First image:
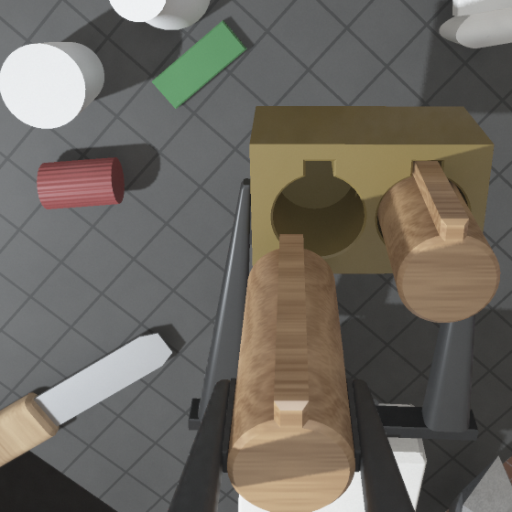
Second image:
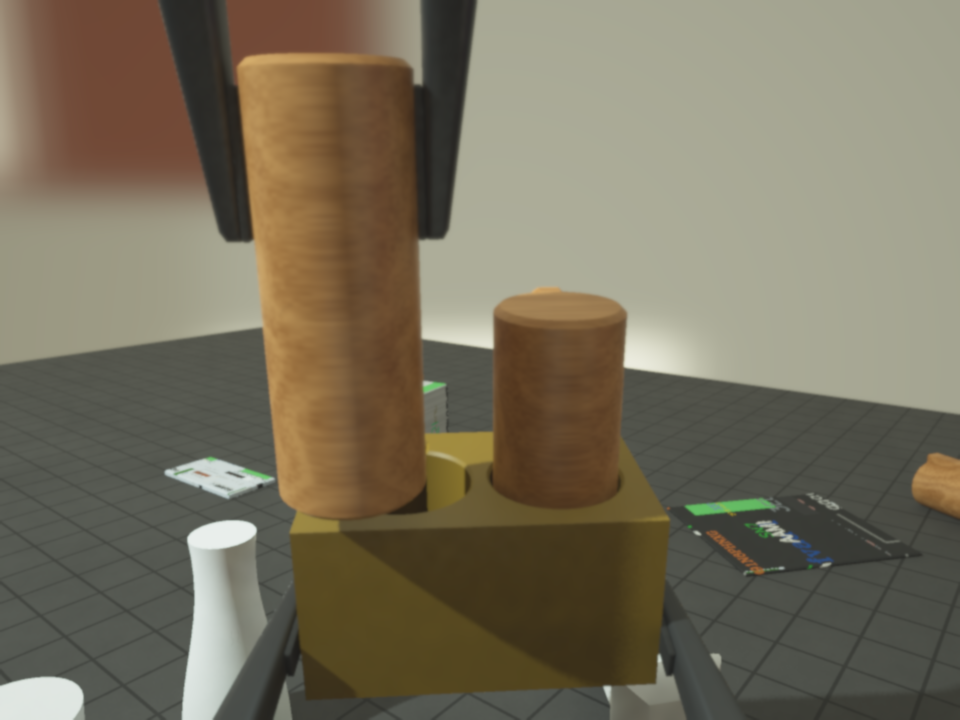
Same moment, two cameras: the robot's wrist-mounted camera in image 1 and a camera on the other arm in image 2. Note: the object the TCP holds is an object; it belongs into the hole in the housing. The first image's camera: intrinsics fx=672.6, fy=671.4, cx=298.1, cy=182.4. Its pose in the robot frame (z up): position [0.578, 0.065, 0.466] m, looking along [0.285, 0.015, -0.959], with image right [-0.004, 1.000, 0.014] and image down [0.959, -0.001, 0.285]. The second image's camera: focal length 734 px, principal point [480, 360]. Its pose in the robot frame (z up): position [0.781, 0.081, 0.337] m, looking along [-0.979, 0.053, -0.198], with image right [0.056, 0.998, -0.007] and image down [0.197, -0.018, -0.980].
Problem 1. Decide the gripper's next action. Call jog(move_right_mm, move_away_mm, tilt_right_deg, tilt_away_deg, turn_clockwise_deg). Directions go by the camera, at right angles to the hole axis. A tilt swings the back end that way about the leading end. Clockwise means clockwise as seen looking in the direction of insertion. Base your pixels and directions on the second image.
jog(9.3, 16.3, 0, 0, 0)

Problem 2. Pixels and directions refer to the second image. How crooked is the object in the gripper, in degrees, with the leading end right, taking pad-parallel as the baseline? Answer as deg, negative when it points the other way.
0.0

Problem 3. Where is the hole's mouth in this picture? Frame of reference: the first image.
[318, 217]

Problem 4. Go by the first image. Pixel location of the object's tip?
[291, 283]

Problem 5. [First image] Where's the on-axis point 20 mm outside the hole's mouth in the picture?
[321, 251]

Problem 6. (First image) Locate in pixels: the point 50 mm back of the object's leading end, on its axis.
[291, 406]

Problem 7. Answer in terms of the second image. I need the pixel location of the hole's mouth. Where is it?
[405, 479]

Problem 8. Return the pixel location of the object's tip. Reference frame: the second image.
[354, 486]

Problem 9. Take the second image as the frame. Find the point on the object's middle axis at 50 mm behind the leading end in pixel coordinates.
[335, 189]

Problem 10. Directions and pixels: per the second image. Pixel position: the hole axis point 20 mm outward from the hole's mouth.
[401, 384]

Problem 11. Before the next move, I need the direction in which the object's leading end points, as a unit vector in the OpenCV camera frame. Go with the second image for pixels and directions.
[0.01, 0.95, 0.31]

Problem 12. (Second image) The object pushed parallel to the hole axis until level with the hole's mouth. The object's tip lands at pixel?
[356, 526]

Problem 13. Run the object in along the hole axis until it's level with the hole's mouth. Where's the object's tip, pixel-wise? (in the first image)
[291, 269]
